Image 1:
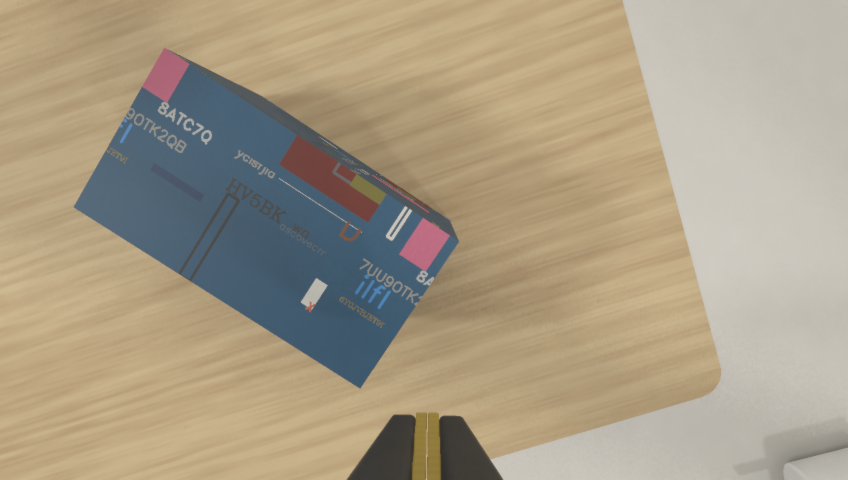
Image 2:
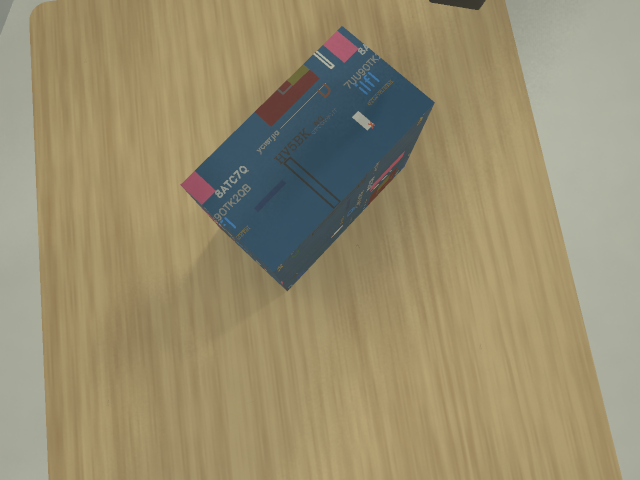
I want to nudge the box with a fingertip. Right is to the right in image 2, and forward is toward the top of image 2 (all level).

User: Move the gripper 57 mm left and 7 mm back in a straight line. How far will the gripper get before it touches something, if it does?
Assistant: All the way
